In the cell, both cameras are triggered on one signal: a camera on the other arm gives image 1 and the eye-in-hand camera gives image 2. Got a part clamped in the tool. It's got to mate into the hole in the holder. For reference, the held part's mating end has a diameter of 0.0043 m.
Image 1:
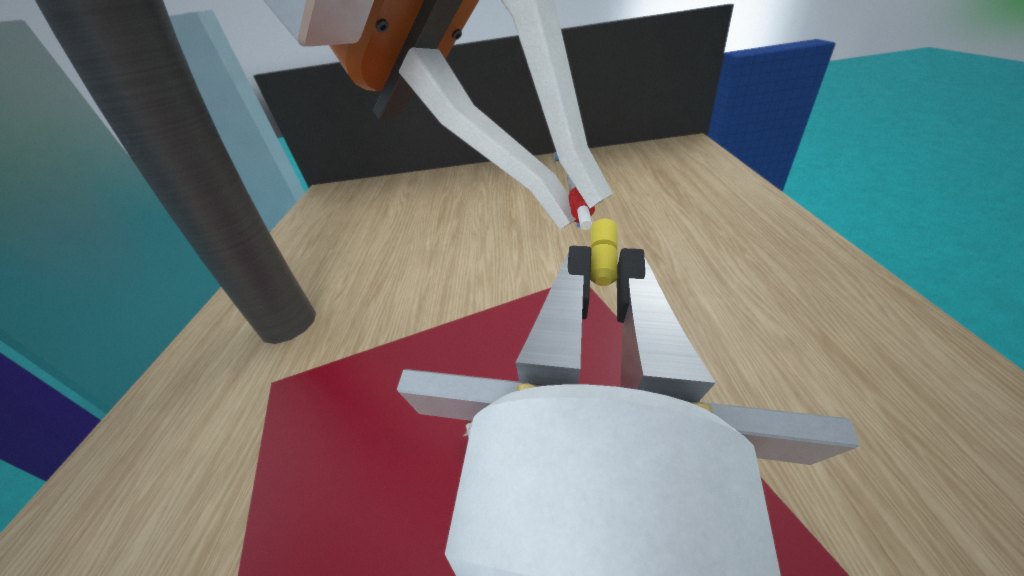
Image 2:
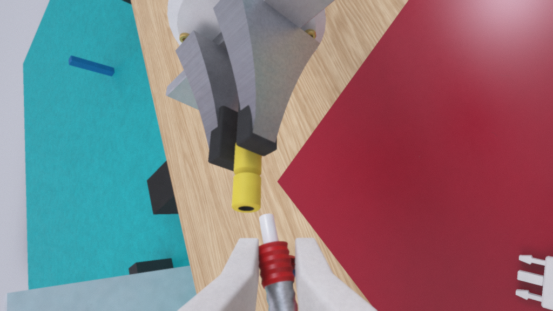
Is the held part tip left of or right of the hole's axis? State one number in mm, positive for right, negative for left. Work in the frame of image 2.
6.1
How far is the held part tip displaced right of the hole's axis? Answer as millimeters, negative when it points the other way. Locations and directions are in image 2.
6.1
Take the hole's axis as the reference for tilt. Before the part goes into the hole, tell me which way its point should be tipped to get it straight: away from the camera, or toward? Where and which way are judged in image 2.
Toward
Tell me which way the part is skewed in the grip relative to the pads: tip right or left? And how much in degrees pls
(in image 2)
11° left
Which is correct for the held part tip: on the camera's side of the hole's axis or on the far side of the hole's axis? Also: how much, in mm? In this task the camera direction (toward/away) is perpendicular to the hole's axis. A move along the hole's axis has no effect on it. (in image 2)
3.0 mm to the camera's side
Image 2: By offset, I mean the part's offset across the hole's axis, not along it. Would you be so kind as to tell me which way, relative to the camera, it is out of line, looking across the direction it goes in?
Toward the camera
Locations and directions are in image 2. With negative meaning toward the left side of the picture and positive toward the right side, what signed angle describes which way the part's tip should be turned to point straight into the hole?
+10°
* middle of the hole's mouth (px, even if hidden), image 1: (604,227)
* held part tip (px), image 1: (586,225)
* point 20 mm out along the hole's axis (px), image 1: (604,189)
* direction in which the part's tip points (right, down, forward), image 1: [0.01, 0.75, -0.66]
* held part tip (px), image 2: (266,216)
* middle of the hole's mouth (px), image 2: (246,208)
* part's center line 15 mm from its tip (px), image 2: (275,268)
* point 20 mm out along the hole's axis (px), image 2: (243,277)
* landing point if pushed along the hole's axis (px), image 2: (266,205)
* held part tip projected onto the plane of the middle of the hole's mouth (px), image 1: (585,232)
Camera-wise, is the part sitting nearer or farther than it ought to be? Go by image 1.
farther
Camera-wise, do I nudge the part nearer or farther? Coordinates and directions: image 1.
nearer
